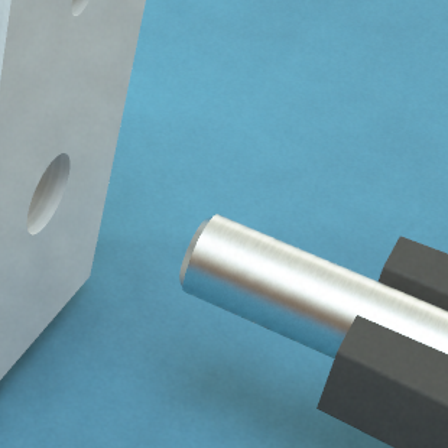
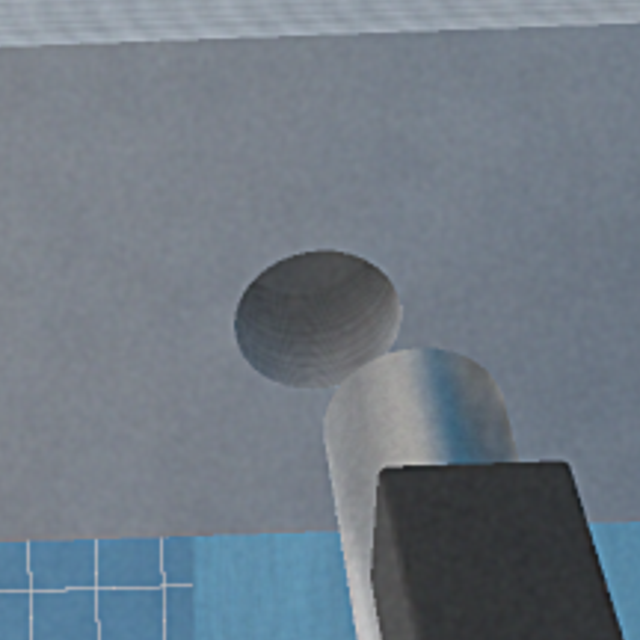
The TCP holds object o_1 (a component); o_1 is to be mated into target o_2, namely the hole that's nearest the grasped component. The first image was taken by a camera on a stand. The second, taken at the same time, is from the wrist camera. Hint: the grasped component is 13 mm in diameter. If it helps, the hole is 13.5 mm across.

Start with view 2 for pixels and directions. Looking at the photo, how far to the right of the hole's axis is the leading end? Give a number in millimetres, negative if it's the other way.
5.7
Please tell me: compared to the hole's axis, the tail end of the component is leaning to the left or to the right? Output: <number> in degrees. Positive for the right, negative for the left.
0
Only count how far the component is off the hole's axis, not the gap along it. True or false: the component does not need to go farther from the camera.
False
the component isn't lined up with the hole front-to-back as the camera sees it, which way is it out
forward, toward the camera
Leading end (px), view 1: (194, 250)
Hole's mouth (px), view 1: (48, 194)
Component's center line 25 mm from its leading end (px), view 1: (347, 316)
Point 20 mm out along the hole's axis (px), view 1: (166, 245)
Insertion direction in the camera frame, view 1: [-0.88, -0.38, 0.30]
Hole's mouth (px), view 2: (317, 321)
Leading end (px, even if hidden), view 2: (412, 412)
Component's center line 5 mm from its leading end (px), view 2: (421, 454)
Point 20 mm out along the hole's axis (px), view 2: (343, 472)
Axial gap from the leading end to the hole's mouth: 22.5 mm
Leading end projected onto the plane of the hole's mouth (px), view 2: (376, 243)
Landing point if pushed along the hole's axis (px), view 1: (66, 194)
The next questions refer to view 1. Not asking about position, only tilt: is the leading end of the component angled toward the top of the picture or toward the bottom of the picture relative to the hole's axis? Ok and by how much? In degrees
0 degrees
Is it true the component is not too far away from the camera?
No
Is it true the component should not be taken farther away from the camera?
Yes
